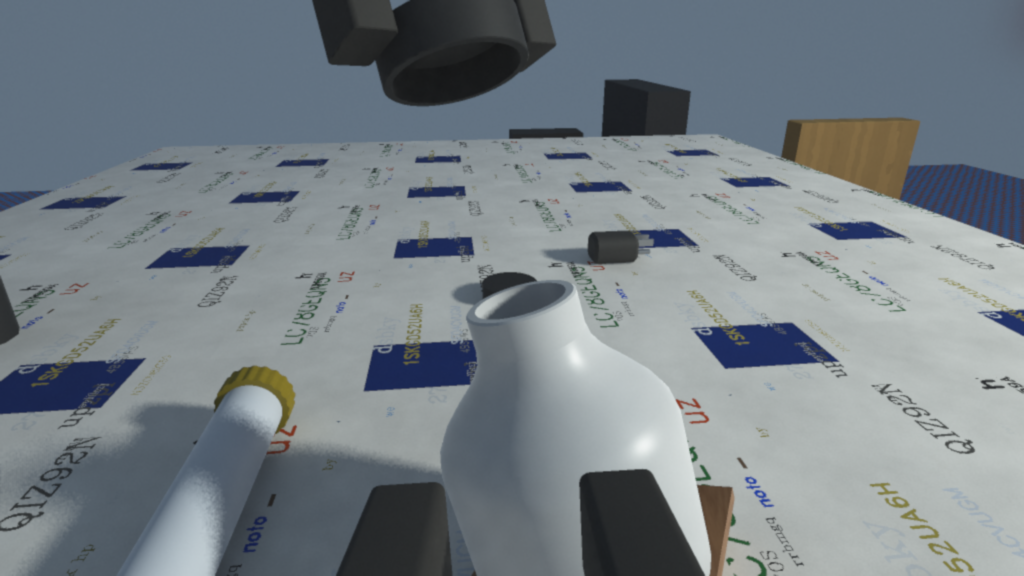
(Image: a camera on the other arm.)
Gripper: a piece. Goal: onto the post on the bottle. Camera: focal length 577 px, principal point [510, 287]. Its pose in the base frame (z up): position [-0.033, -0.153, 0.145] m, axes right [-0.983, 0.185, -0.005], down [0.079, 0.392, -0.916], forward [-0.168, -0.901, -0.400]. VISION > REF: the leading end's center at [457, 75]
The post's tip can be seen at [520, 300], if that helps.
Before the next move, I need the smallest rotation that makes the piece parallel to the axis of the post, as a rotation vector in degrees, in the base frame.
[-16, 2, 4]
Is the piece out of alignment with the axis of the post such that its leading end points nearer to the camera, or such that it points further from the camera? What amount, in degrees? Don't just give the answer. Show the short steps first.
If it were straight, the piece would be seen about 95° from end-on
It's seen about 112° from end-on
Its rear end leans 112 - 95 = 17° further from the camera, so its leading end points nearer to the camera
Final answer: Nearer, 17°
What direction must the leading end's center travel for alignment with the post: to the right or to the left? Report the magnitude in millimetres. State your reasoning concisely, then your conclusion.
Leading end at [457, 75], post at [520, 300]
Gap along the axis ≈ 70.2 mm
Pushed straight on, it lands at [520, 300]
Its miss has a component of 0.6 px to the right
Scale that way ≈ 3.12 px/mm
Offset = 0.6 / 3.12 = 0.2 mm
Final answer: Left, 0.2 mm
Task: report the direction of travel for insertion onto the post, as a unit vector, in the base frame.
[-0.23, 0.17, -0.96]
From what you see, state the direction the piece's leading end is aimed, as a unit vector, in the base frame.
[-0.17, 0.44, -0.88]
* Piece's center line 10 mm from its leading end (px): [448, 42]
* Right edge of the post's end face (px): [572, 285]
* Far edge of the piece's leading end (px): [463, 100]
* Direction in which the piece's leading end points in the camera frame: [0.26, 0.97, -0.02]
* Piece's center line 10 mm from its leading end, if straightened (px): [446, 39]
